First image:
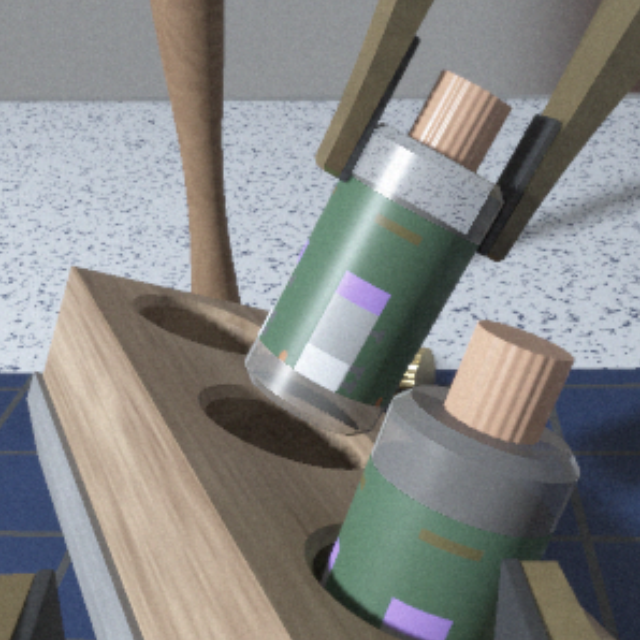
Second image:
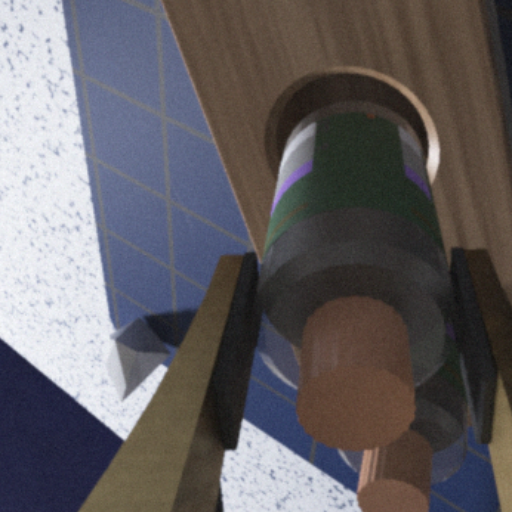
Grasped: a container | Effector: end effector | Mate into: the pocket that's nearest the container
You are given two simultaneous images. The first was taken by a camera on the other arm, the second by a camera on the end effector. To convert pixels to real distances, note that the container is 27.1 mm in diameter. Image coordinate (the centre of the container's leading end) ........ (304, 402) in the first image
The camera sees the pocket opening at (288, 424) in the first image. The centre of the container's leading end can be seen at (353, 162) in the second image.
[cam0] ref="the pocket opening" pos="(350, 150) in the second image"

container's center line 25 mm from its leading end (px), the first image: (369, 284)
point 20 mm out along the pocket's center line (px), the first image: (323, 326)
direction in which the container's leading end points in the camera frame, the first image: [-0.46, 0.84, 0.29]
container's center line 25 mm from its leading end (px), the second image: (354, 231)
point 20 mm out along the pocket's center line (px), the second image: (331, 200)
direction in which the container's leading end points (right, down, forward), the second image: [-0.01, -0.46, 0.89]
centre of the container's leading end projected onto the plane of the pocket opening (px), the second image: (357, 150)
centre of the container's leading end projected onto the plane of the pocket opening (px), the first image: (296, 426)
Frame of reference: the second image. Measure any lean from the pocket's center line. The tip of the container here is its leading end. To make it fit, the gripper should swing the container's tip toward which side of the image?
Right
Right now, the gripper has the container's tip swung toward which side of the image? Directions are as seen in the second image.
Left
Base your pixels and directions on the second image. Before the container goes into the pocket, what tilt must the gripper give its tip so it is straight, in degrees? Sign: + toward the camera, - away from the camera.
+3°
